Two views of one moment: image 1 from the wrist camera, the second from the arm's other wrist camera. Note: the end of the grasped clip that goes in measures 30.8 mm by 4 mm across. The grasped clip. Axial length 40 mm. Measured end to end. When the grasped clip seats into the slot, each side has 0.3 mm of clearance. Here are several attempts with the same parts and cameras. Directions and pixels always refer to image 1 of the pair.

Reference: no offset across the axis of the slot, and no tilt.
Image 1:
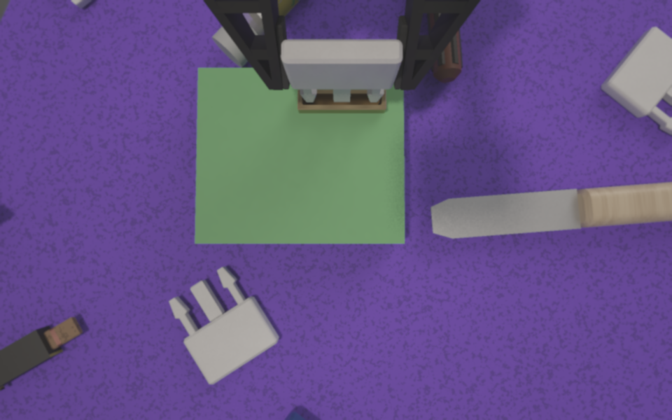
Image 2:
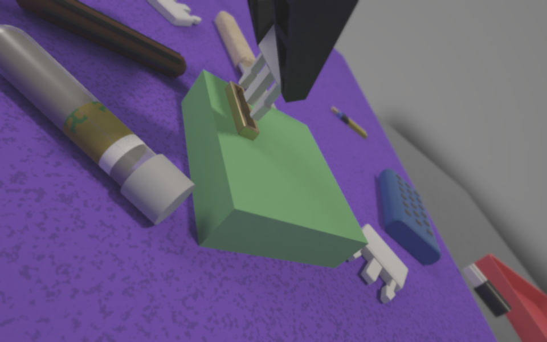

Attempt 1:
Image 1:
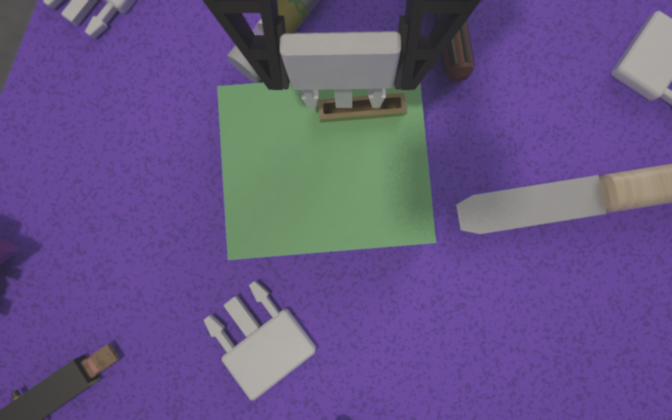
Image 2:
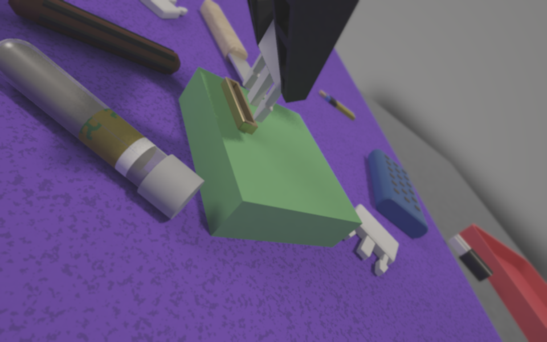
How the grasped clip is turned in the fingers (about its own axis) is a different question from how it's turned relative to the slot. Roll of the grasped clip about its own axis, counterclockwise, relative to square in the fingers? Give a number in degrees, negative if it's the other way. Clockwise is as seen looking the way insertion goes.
0
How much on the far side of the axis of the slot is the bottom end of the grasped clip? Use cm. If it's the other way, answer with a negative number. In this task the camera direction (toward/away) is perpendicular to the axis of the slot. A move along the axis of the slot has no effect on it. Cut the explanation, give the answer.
-0.14
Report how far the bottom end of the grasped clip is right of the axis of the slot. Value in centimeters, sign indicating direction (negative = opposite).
-0.71
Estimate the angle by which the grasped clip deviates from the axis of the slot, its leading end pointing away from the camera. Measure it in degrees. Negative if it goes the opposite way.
-6
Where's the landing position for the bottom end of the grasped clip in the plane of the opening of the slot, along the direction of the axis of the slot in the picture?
x=344, y=107

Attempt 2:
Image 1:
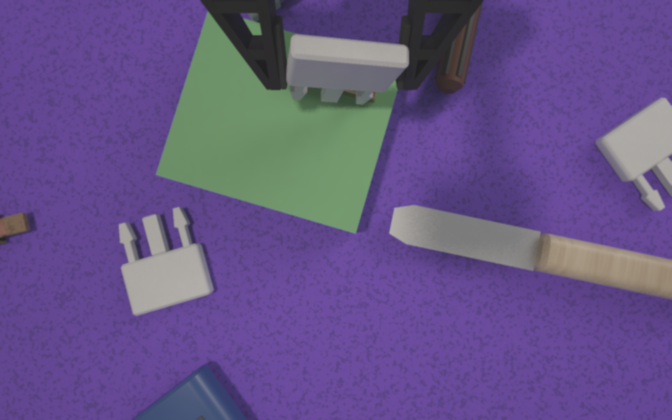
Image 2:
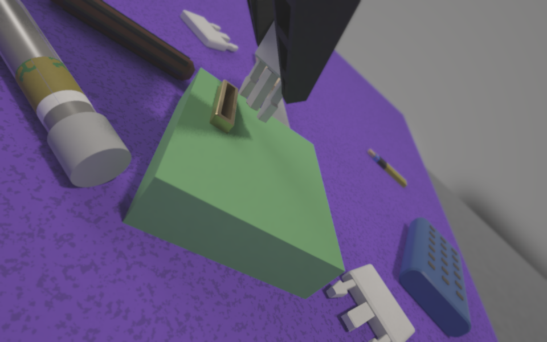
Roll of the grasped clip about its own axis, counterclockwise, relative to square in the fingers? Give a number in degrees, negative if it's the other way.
0
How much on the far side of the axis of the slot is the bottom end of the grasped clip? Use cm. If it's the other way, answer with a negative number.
-0.88
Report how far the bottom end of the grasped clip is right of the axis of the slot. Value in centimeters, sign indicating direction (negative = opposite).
-0.31
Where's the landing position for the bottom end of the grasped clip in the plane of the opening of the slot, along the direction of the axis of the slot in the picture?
x=328, y=99

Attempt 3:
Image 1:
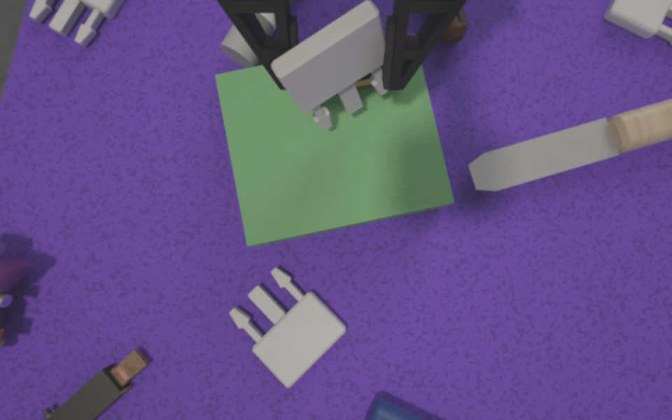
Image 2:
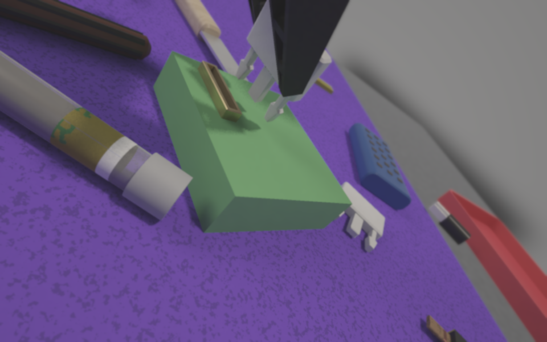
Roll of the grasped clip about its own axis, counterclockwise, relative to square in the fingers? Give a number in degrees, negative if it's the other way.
28
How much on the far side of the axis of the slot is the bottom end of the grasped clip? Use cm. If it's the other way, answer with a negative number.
-1.47
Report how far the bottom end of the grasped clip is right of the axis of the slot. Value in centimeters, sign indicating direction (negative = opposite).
-0.22
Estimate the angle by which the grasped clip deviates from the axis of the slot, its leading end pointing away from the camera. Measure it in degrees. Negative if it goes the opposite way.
-10
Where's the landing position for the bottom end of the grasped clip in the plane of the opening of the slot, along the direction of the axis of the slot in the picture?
x=354, y=110
